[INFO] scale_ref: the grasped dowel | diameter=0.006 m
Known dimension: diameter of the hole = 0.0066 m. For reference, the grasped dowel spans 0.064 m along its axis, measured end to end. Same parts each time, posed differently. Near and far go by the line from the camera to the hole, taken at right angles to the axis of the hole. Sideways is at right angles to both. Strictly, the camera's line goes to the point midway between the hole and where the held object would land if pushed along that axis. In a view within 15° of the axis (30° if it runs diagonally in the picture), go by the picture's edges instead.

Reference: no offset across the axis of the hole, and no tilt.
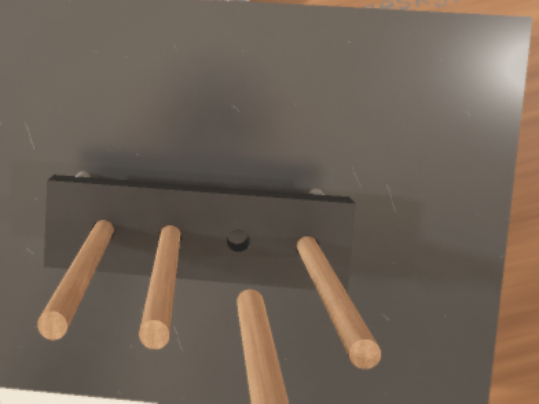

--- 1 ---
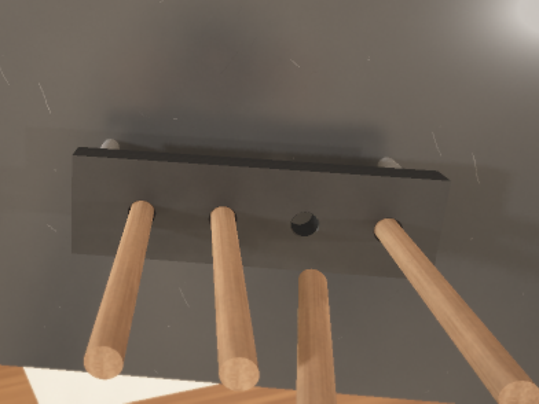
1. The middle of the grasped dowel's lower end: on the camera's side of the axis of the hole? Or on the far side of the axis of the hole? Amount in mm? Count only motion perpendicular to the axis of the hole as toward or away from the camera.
Far side, 4.8 mm
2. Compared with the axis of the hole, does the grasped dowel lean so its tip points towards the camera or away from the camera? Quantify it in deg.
Away, 6°
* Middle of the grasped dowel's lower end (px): x=312, y=281

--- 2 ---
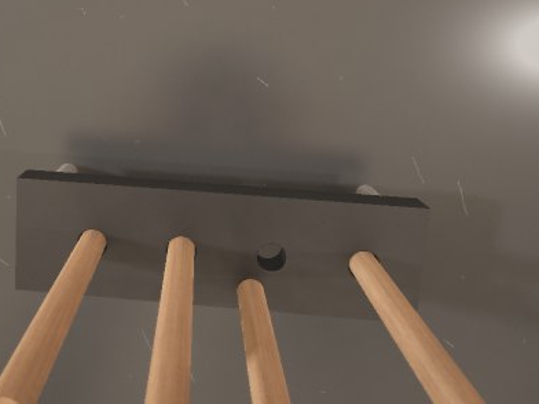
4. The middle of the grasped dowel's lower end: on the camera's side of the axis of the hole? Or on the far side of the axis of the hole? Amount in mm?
Far side, 6.7 mm
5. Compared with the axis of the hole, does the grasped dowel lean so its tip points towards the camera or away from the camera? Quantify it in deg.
0°
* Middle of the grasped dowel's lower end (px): x=250, y=291

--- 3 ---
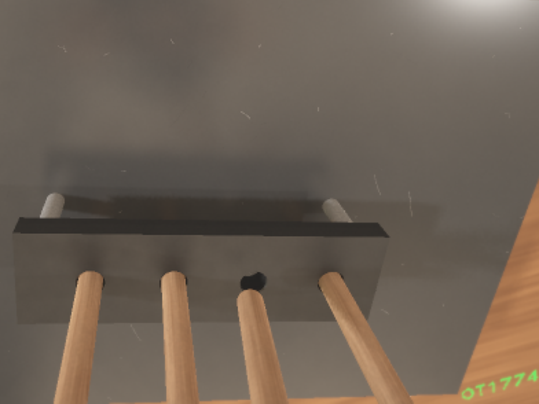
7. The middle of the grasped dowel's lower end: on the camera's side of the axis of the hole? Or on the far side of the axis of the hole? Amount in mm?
Camera's side, 5.2 mm
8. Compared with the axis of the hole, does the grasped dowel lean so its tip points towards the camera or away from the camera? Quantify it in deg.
Away, 16°
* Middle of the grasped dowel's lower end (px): x=250, y=302

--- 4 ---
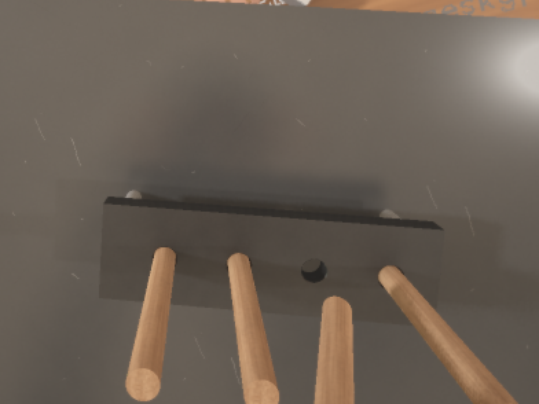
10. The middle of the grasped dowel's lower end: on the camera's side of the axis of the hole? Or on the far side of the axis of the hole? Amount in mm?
Camera's side, 3.6 mm
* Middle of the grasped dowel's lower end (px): x=337, y=309

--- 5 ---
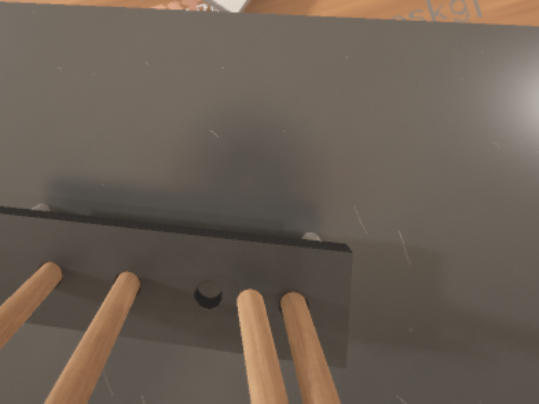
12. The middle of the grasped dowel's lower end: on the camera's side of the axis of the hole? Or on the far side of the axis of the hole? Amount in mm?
Camera's side, 2.4 mm
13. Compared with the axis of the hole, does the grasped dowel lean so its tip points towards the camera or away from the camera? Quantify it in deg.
Towards, 5°
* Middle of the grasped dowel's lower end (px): x=250, y=302

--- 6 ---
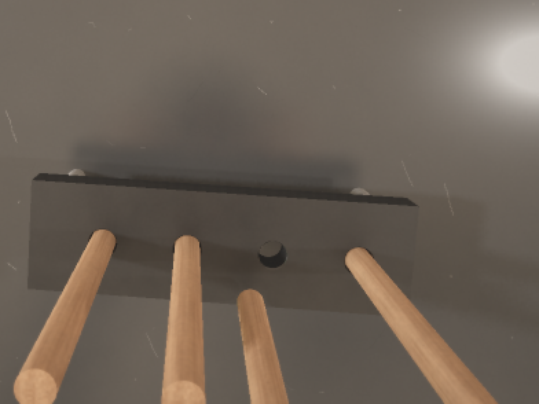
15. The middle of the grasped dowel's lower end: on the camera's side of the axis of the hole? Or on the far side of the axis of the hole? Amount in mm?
Far side, 6.2 mm
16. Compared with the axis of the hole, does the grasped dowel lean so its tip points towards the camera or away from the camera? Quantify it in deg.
0°
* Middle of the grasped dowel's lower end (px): x=250, y=302

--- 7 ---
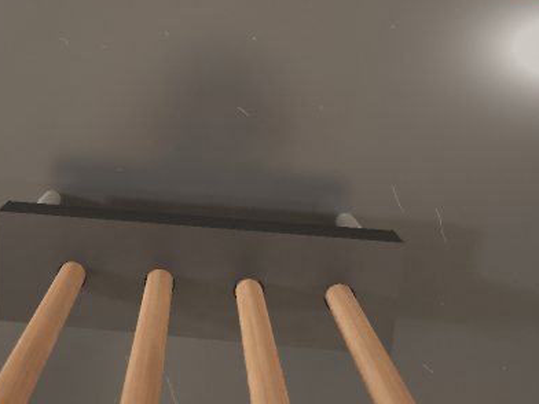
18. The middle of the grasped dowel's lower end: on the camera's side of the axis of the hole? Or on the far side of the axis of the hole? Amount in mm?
Far side, 0.1 mm
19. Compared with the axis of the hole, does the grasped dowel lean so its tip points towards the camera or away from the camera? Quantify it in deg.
0°
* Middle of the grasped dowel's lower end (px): x=249, y=291
